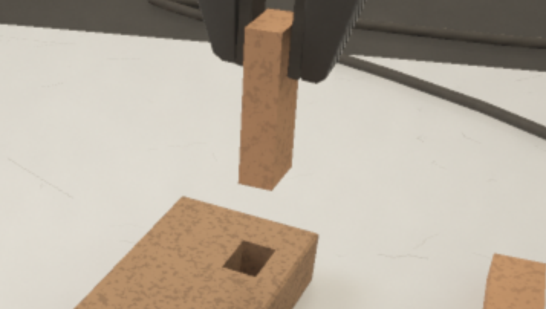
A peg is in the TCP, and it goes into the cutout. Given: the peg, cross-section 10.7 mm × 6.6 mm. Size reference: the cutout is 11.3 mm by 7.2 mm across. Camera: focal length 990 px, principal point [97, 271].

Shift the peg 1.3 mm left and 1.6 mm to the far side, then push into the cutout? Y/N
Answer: No. Swing the peg's top 3° right, pivoting on its tip. Then make that move, and push it straight in.
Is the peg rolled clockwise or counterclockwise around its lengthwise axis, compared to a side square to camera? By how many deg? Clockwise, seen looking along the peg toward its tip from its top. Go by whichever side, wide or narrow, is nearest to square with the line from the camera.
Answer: 20° clockwise
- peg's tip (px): [265, 175]
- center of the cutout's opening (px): [249, 258]
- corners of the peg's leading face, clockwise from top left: [259, 160], [291, 167], [271, 191], [238, 184]
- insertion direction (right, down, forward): [0.00, 0.82, 0.57]
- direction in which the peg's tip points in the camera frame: [0.04, 0.84, 0.55]
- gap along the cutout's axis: 20.2 mm
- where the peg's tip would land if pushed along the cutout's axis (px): [255, 263]
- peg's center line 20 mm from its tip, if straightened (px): [276, 76]
